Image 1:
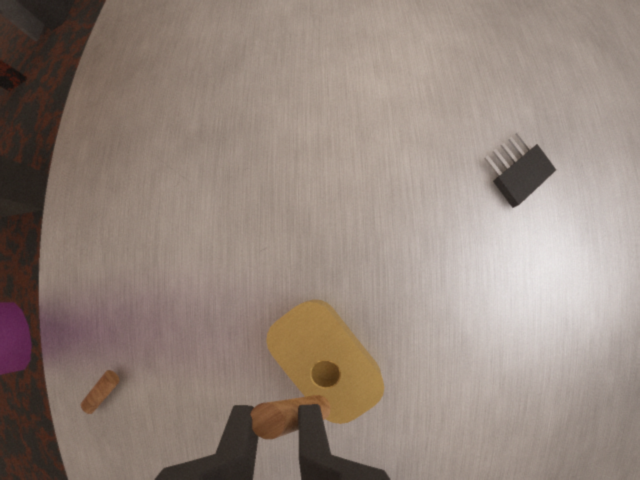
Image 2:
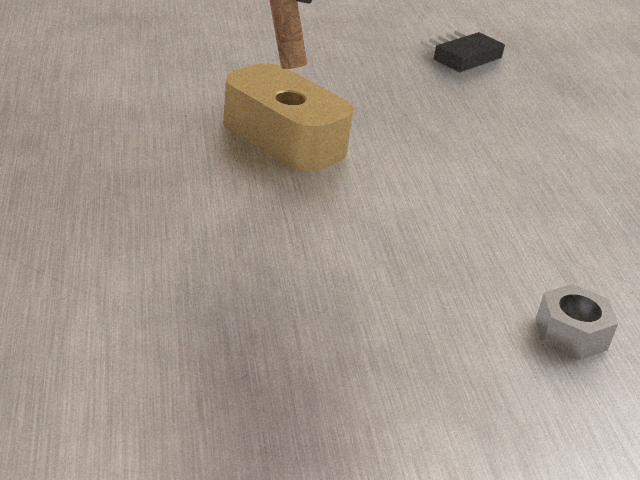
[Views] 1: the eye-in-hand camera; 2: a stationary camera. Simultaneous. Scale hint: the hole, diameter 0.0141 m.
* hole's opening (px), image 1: (325, 374)
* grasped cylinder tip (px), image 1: (317, 408)
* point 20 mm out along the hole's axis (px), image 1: (321, 387)
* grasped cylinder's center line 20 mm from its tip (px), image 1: (299, 413)
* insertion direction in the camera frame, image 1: [0.11, 0.13, 0.99]
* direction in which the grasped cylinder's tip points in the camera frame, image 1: [0.33, 0.38, 0.86]
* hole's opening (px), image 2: (290, 97)
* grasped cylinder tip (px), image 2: (294, 65)
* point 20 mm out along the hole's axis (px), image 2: (294, 58)
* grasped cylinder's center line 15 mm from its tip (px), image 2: (288, 32)
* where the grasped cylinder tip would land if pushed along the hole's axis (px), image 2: (289, 107)
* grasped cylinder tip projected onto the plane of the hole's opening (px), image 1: (322, 392)
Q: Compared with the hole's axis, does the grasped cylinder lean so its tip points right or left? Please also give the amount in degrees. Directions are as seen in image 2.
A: right, 16 degrees
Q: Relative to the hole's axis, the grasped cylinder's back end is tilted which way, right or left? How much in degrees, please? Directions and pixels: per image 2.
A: left, 16 degrees
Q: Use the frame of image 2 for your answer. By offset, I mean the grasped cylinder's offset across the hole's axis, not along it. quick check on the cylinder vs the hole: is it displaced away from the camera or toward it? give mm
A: toward the camera, 9.8 mm
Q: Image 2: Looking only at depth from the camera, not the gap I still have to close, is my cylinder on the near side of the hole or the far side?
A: It's on the near side.
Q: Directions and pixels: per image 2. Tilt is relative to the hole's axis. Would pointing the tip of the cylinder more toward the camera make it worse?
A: Yes
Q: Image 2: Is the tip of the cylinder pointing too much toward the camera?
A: Yes
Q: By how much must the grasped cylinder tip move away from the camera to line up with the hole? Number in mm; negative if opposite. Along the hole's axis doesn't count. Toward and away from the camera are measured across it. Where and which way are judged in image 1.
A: -9.8
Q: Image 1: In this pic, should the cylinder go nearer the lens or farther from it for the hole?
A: Nearer
